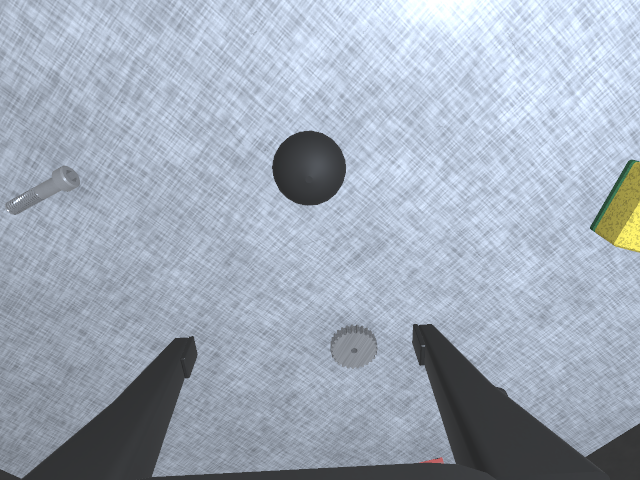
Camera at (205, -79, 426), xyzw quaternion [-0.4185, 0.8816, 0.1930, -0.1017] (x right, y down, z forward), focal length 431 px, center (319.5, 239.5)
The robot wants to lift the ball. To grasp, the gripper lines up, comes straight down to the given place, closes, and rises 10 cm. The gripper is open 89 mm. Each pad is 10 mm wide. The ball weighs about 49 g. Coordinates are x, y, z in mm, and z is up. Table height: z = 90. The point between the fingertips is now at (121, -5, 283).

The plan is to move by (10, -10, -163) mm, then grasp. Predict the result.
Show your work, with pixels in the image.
Open fingertips: (249, 186) and (369, 180)
Their height above the table: 30 mm
Way in: clear.
The fingers overlap it by 23 mm from their tips.
Width at the pads: 51 mm
Once gripped, the pads press on it about 20° from head-on.
Weight: about 49 g
Center of mass: (309, 168), 10 mm horizontally from the middle of where it's gripped
The pads can hold that.
Answer: It's held firmly, and lifts cleanly.

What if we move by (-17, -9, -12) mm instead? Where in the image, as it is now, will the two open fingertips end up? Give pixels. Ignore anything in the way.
(245, 341) and (446, 330)

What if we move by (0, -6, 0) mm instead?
(207, 337) and (425, 325)

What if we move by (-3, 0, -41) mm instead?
(219, 295) and (397, 285)

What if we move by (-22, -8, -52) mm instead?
(259, 299) and (426, 290)

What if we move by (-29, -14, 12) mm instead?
(266, 391) and (487, 379)

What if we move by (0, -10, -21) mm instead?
(223, 303) and (421, 292)

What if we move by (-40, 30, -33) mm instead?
(225, 380) and (393, 371)
